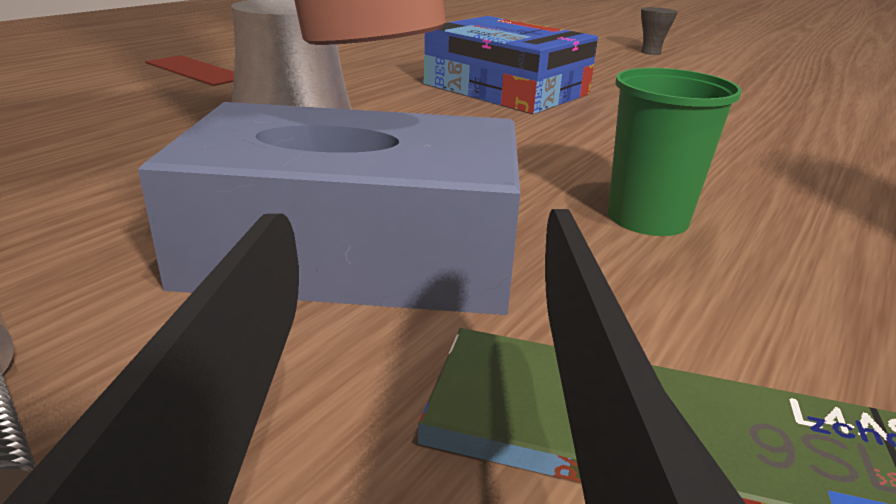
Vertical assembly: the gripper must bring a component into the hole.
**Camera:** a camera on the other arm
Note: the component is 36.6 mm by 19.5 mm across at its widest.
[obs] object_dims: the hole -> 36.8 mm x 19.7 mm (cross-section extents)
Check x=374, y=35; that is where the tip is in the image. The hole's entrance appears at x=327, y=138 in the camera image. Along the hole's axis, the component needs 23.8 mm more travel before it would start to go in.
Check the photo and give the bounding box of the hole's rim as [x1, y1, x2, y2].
[255, 125, 398, 152]
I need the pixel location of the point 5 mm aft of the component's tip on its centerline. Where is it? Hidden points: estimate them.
x=371, y=14
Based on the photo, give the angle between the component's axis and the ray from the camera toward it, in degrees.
81
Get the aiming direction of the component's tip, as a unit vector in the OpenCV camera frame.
[0.11, 0.87, 0.47]
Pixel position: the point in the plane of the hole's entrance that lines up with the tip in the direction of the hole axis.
x=375, y=126
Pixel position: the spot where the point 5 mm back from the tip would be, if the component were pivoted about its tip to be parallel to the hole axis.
x=374, y=14
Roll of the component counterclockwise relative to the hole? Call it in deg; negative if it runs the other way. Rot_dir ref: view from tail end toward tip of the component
1
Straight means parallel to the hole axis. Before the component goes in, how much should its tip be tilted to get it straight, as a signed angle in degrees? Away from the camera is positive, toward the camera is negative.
+2°
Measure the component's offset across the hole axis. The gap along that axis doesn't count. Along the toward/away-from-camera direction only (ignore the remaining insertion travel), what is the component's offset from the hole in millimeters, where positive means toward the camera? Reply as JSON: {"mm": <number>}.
{"mm": -9.5}
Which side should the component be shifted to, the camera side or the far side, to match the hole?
The camera side, 9.5 mm.
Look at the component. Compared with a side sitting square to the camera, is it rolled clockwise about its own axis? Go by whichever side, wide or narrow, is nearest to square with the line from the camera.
yes
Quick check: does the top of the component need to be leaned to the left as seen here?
No.
